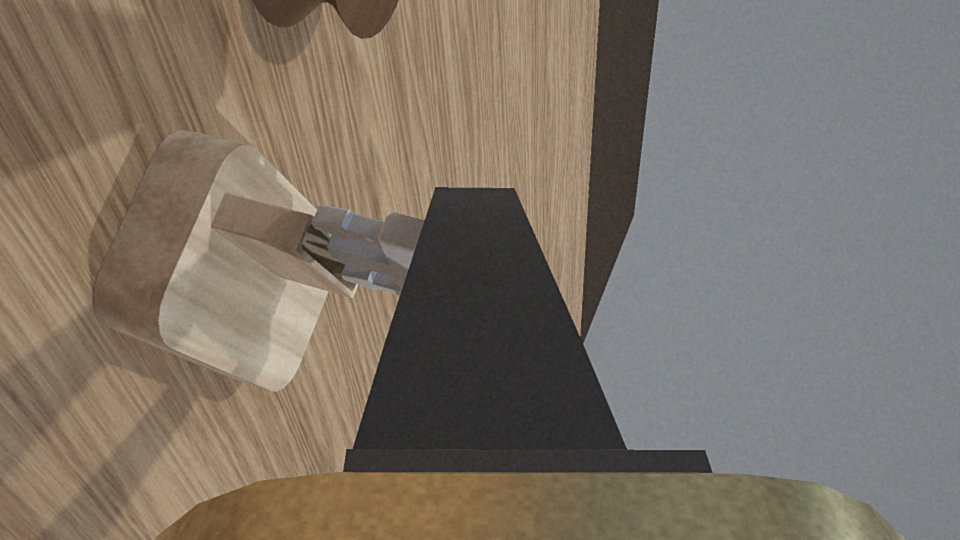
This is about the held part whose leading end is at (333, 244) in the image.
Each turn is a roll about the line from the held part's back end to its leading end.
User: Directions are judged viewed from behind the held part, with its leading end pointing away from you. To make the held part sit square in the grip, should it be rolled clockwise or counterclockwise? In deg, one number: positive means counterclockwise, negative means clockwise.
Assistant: -30.7

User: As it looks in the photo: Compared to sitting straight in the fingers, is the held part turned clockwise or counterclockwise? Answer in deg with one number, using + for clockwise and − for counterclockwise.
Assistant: -30.7
